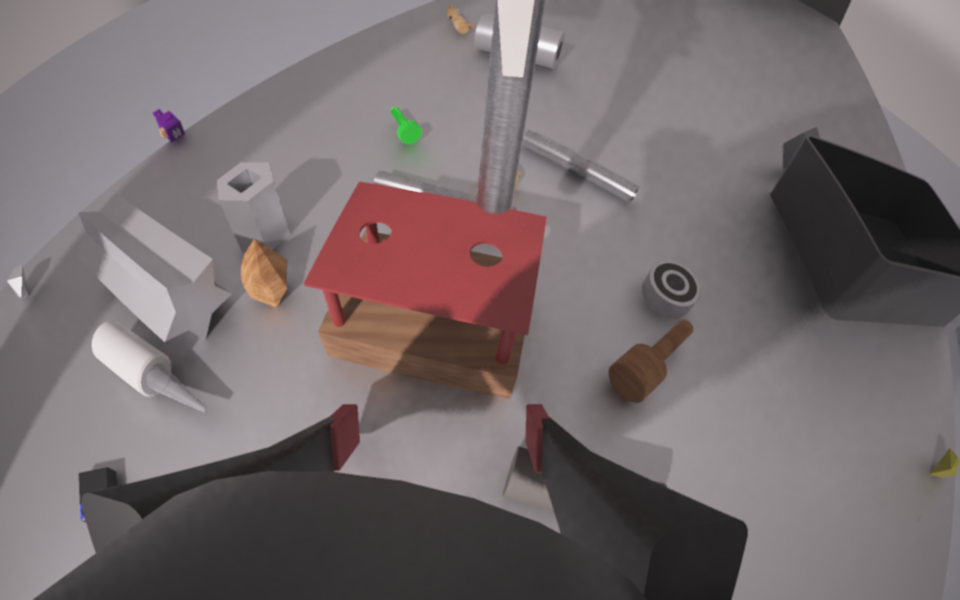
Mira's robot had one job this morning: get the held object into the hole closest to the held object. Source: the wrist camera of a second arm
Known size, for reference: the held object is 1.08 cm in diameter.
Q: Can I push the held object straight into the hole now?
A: Yes. It's lined up and straight, so guide it straight in.
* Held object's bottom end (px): (494, 201)
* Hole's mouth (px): (486, 253)
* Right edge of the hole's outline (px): (503, 256)
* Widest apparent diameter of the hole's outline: 34 px
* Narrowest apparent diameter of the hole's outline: 25 px
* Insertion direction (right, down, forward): [-0.08, 0.57, 0.82]
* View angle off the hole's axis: 41°
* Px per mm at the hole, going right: 2.9
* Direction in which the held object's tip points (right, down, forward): [-0.07, 0.57, 0.82]
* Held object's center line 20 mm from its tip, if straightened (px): (501, 148)
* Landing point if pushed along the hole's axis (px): (486, 253)
